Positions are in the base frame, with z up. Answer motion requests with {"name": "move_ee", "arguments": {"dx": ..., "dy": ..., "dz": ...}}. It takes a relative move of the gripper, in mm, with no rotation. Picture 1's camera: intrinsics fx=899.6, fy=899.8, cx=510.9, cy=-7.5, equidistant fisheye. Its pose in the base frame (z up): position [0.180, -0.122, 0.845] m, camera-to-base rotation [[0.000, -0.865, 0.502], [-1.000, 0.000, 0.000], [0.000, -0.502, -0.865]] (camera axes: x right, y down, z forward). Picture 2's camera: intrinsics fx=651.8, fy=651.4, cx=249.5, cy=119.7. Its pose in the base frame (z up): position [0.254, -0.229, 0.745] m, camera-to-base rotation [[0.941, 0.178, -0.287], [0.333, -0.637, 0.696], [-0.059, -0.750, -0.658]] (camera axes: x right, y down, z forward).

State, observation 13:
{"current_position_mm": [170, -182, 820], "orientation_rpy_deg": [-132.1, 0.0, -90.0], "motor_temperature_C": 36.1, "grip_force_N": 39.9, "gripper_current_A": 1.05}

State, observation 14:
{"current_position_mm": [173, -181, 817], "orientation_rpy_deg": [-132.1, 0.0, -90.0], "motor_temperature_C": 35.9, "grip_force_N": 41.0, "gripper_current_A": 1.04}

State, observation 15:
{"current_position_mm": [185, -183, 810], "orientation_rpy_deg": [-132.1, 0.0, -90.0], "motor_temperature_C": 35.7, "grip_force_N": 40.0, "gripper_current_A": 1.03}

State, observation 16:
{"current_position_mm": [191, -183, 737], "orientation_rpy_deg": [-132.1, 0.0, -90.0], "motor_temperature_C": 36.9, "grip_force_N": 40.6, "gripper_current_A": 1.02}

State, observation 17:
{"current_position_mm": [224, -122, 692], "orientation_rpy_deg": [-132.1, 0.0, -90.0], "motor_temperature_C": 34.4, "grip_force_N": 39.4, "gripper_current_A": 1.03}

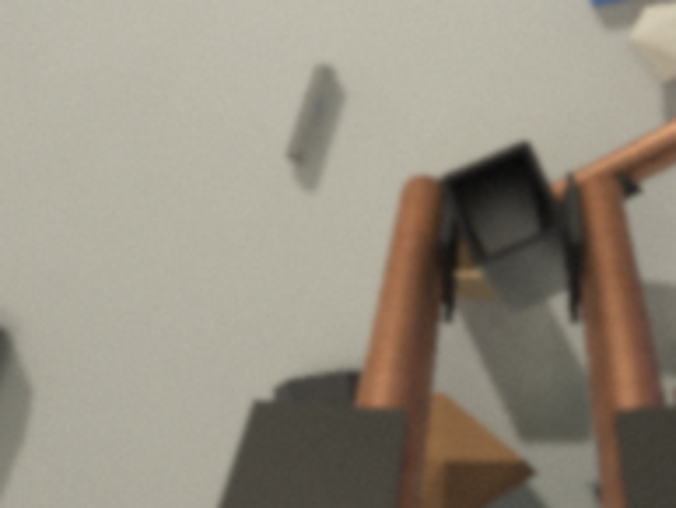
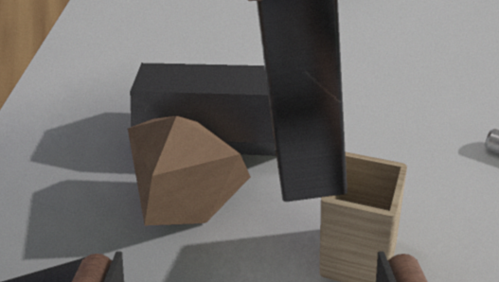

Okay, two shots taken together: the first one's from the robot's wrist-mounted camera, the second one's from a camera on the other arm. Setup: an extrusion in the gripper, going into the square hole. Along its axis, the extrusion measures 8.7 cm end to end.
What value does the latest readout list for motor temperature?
34.4 C

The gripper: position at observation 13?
[170, -182, 820]

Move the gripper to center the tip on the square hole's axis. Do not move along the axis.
{"name": "move_ee", "arguments": {"dx": 11, "dy": 12, "dz": 0}}

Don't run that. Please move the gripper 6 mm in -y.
{"name": "move_ee", "arguments": {"dx": 0, "dy": -6, "dz": 0}}
